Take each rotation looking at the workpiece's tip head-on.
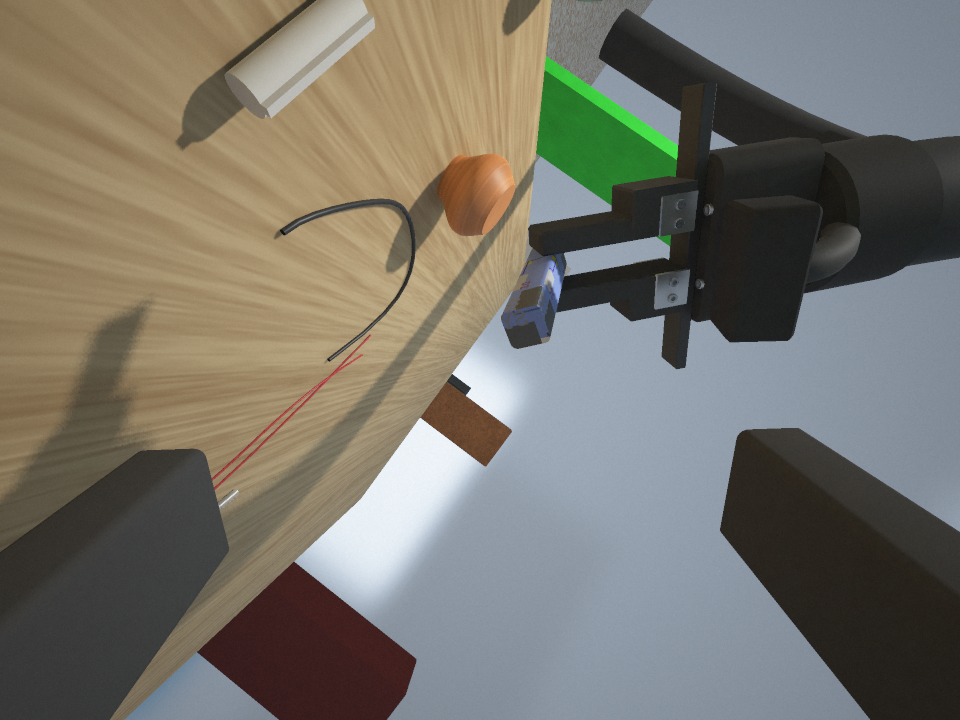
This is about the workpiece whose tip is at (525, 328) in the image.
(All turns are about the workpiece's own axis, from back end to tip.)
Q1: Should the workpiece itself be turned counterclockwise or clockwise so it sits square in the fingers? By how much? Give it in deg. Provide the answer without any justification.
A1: 14.0° clockwise
